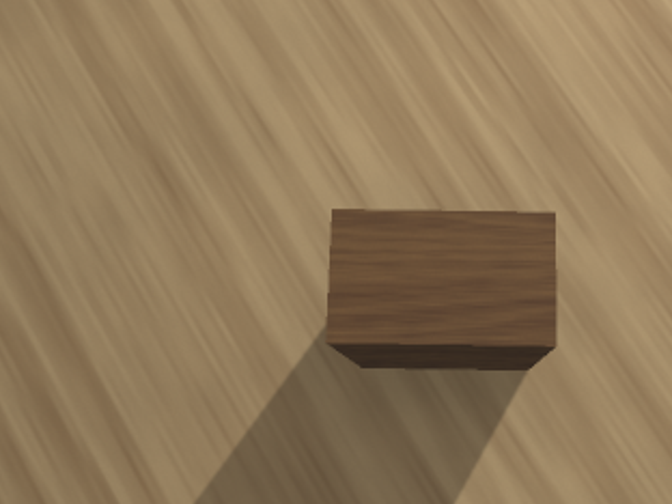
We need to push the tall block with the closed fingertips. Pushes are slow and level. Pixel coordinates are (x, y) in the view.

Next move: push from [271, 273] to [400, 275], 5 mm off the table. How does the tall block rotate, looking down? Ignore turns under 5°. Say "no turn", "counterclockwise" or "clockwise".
clockwise
